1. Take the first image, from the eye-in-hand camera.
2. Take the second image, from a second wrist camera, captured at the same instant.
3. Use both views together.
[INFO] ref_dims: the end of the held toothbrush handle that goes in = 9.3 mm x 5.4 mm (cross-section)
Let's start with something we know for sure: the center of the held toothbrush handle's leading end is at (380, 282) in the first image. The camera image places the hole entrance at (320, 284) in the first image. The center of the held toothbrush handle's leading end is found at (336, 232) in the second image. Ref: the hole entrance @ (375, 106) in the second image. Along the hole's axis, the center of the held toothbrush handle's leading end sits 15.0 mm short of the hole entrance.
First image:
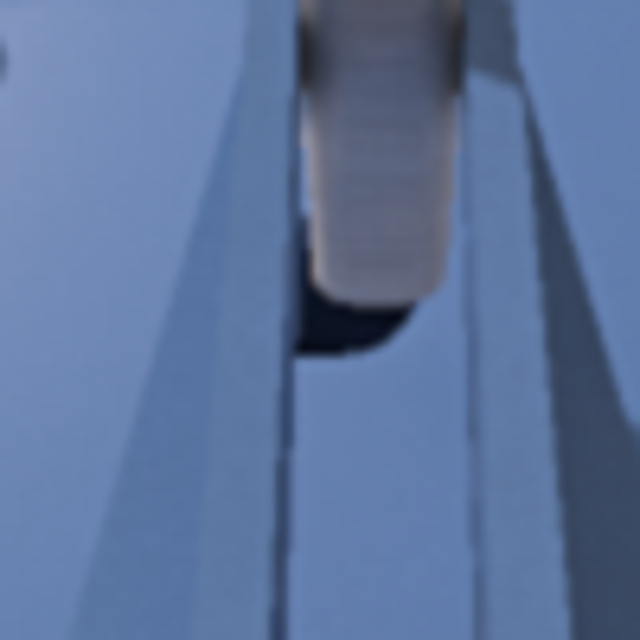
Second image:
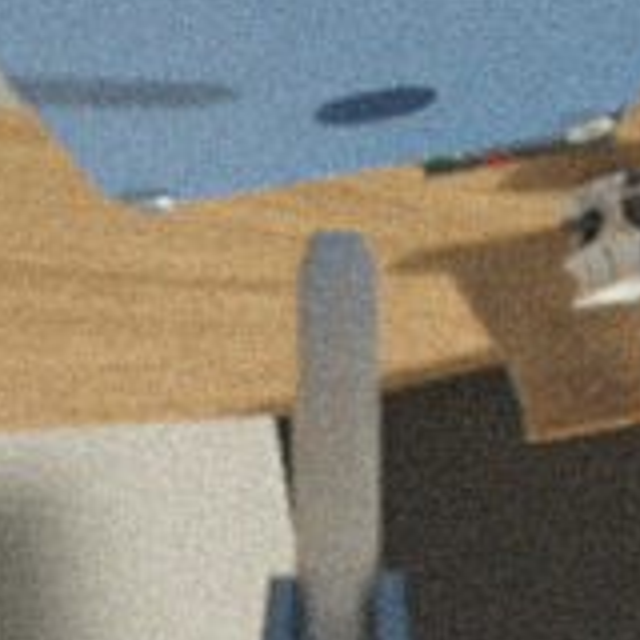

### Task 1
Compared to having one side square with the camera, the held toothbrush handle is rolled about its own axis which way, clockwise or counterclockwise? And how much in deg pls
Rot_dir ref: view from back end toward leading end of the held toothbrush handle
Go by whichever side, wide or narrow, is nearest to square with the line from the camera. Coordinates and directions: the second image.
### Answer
1.1° counterclockwise
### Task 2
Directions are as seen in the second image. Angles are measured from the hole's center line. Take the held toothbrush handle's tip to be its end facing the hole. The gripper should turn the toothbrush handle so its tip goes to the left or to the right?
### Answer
So the tip goes to the left.
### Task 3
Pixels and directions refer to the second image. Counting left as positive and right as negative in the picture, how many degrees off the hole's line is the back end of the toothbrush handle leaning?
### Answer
10.5°
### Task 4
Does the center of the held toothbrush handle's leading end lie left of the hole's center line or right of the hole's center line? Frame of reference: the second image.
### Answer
left
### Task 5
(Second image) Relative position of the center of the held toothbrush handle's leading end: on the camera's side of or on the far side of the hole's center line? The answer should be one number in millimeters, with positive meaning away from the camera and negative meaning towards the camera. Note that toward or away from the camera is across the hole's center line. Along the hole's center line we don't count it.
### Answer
-4
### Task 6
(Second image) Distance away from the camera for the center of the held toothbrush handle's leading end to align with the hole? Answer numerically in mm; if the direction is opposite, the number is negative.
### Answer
4
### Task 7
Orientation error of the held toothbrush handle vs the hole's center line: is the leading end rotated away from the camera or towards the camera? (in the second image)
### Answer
towards
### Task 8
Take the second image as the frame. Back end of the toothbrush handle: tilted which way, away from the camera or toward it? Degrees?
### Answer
Away from the camera, 2.6°
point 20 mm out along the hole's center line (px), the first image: (263, 212)
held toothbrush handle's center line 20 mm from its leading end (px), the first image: (380, 186)
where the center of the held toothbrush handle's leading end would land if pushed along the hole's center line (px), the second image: (312, 106)
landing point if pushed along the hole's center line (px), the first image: (417, 333)
